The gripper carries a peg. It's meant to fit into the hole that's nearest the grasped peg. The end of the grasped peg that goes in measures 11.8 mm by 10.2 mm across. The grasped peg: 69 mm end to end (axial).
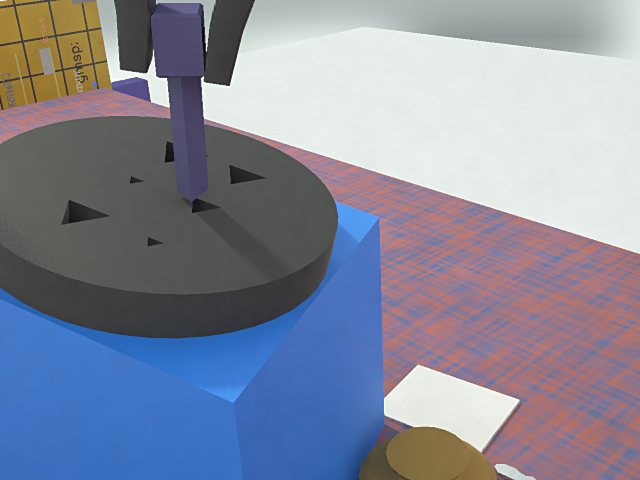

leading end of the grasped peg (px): (192, 194)
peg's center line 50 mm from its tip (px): (181, 64)
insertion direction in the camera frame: [-0.18, 0.84, 0.50]
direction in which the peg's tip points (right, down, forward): [-0.02, 0.86, 0.51]
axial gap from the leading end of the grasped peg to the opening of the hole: 2.9 mm
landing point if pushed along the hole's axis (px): (191, 200)
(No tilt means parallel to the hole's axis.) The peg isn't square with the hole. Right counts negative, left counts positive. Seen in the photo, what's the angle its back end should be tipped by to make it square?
-10°
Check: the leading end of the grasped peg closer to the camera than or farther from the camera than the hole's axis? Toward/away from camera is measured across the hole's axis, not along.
farther
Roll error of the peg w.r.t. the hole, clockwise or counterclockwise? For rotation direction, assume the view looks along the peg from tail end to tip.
counterclockwise
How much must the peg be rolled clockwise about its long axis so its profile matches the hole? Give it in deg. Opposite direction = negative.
27
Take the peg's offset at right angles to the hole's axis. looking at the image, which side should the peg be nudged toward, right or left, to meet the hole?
right
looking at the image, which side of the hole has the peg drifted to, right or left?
left
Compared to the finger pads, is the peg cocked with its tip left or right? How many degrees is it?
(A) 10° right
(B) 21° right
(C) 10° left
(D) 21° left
A
